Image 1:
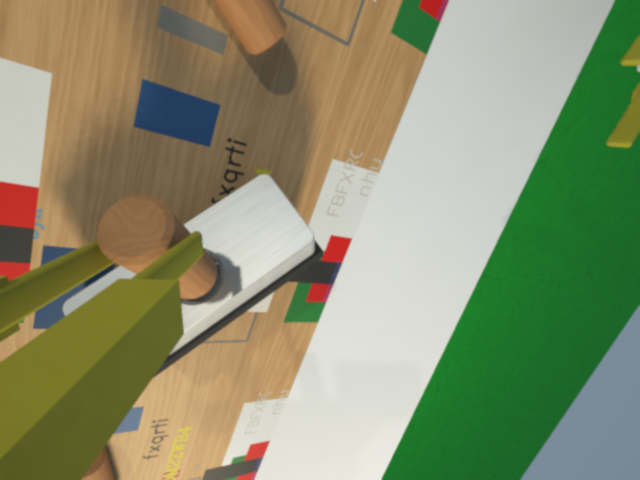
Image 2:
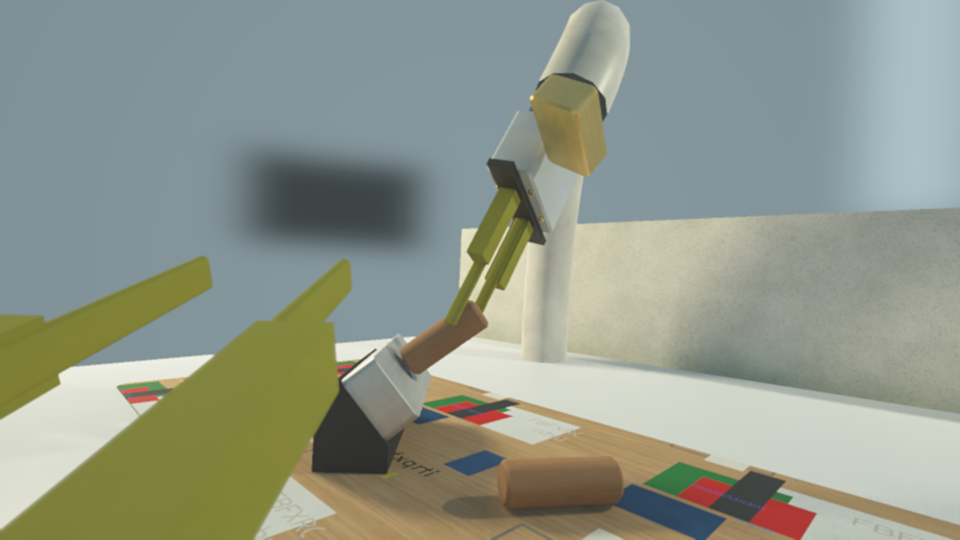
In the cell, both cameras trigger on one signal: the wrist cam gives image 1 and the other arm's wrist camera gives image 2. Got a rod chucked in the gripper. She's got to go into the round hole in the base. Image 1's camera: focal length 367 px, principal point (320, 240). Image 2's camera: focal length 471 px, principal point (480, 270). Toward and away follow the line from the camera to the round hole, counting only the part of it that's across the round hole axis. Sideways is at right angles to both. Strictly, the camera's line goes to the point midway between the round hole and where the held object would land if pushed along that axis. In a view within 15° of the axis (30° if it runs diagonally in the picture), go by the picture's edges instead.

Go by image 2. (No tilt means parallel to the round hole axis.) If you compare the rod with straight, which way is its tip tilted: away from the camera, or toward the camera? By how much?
Away from the camera, 4 degrees

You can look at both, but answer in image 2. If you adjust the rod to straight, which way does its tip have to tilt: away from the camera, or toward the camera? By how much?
Toward the camera, 4 degrees

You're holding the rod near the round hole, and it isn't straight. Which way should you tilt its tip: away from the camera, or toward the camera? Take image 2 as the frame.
toward

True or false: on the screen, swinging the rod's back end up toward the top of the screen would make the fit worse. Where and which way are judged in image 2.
False

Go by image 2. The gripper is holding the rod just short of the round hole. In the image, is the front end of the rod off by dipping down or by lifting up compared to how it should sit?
up
